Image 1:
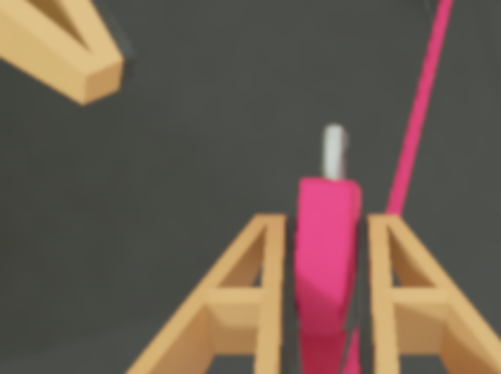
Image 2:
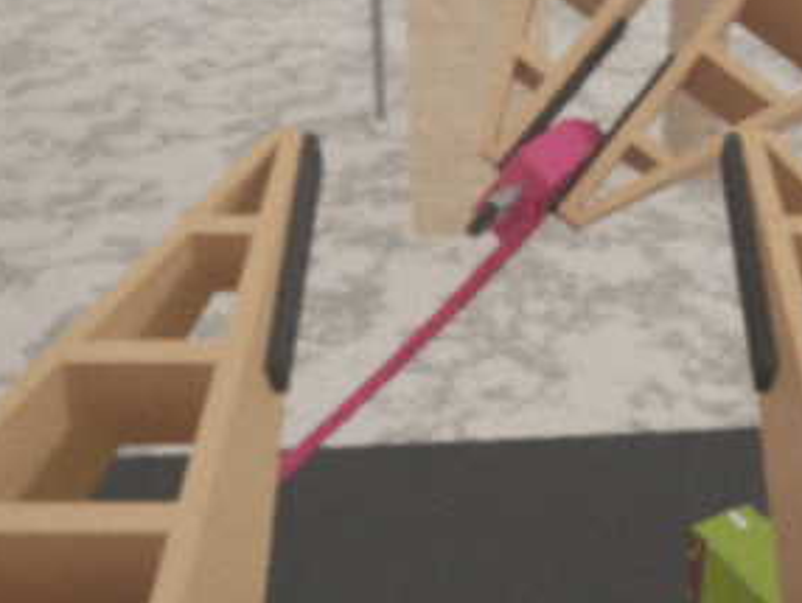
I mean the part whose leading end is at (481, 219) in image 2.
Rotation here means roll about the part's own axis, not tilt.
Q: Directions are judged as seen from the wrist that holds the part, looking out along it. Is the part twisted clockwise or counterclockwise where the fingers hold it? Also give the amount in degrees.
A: Counterclockwise, 5.8°
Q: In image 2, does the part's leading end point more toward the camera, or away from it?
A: Toward
